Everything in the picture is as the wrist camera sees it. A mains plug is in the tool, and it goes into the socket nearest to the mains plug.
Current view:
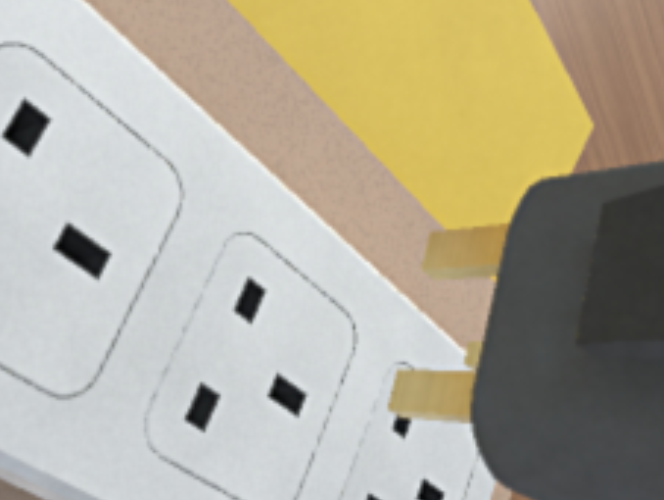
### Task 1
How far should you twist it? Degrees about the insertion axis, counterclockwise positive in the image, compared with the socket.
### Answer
-9
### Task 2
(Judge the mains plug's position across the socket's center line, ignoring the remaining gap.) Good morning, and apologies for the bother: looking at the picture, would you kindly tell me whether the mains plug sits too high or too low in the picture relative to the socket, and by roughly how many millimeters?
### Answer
Too high, by 6.4 mm
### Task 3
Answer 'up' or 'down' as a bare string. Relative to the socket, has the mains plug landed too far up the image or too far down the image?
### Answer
up
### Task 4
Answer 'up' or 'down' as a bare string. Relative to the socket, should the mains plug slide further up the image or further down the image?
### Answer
down
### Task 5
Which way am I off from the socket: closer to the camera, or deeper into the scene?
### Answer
Deeper into the scene.
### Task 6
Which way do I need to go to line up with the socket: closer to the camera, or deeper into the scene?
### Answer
Closer to the camera.
